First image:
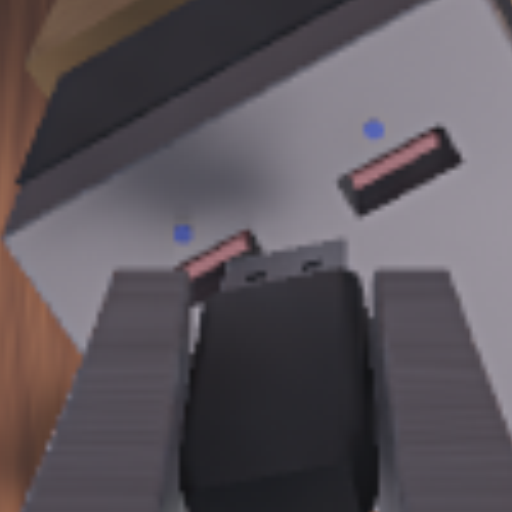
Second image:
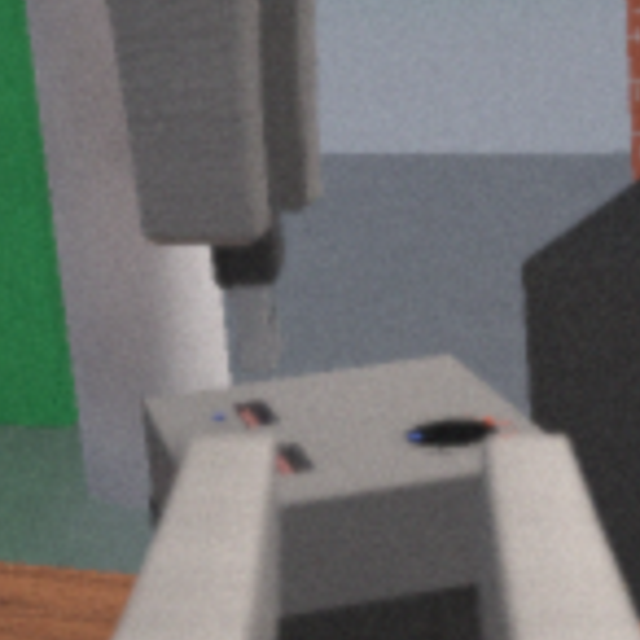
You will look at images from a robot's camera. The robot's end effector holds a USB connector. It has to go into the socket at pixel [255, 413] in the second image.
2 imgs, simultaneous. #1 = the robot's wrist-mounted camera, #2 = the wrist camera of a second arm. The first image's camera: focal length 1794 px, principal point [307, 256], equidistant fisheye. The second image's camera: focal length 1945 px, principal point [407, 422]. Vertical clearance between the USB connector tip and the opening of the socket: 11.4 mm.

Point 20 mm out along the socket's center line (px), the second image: [242, 278]
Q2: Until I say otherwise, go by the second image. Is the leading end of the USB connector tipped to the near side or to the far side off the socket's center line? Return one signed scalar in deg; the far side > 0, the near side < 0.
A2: 1
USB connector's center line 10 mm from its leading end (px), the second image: [253, 288]
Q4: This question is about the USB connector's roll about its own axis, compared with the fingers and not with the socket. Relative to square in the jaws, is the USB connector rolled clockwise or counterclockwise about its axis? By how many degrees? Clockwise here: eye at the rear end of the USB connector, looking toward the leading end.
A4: 13 deg counterclockwise
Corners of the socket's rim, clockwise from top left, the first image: [334, 180], [441, 122], [464, 162], [358, 219]
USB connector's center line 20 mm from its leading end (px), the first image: [285, 357]
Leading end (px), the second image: [262, 359]
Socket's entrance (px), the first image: [399, 171]
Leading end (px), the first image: [290, 269]
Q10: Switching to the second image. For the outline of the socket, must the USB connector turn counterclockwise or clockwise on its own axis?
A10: Counterclockwise
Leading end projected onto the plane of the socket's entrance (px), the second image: [270, 438]
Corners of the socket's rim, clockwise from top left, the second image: [231, 404], [264, 399], [281, 422], [247, 427]
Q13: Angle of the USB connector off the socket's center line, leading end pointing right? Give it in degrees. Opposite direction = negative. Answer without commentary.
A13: 2
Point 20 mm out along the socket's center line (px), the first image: [410, 248]
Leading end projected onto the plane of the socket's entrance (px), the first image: [291, 224]
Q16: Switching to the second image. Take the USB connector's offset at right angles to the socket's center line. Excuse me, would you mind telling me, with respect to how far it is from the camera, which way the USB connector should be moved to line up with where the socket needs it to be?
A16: Farther from the camera
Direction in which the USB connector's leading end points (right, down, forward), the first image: [0.02, -0.38, 0.93]
